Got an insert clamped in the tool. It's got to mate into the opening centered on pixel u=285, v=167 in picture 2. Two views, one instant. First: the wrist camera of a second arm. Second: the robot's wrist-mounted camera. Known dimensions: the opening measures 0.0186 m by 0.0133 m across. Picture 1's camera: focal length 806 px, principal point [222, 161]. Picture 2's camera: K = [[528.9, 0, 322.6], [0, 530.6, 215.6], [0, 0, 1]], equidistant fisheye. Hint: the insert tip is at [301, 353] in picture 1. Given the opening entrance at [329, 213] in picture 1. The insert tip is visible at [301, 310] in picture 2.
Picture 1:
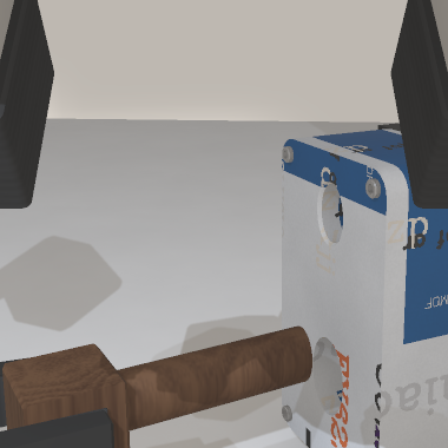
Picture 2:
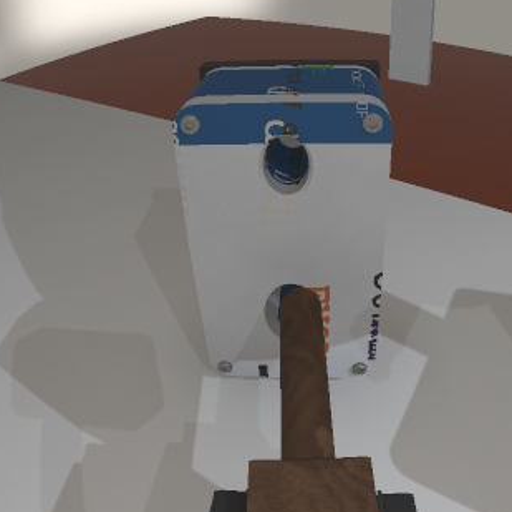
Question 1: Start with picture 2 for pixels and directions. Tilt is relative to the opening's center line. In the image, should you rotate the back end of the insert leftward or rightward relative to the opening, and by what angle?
Leftward, 4°
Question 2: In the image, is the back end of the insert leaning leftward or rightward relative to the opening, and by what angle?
Rightward, 4°
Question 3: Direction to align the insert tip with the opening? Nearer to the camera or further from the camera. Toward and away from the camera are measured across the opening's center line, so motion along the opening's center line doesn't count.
nearer
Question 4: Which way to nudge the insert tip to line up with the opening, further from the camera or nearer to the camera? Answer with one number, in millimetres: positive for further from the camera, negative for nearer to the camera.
-41.6
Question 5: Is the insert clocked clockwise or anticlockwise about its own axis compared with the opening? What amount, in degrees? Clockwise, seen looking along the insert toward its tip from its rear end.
1° clockwise
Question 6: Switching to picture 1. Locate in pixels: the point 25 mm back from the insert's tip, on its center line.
[229, 372]
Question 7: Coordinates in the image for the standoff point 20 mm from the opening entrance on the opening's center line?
[271, 222]
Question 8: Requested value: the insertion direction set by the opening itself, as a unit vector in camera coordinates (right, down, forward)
[0.92, -0.10, 0.39]
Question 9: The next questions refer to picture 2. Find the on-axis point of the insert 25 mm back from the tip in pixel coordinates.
[303, 371]
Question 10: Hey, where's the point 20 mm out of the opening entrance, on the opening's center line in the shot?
[280, 202]
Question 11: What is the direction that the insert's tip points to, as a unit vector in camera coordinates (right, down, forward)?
[-0.06, -0.52, 0.85]
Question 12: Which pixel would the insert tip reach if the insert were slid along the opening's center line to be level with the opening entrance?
[302, 286]
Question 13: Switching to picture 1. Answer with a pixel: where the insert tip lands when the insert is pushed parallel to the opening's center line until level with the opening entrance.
[334, 346]
